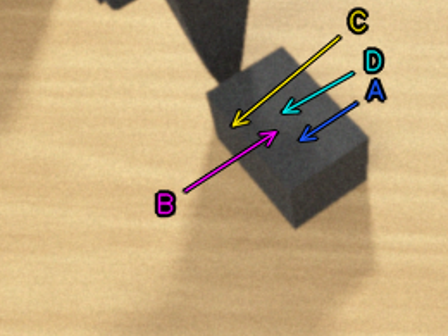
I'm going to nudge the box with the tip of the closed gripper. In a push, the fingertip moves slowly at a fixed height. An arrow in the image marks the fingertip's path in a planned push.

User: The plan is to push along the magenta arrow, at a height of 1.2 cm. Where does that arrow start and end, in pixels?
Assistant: From [185, 190] to [275, 132]

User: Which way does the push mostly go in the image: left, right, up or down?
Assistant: right

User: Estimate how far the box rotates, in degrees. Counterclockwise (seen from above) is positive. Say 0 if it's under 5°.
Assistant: -33
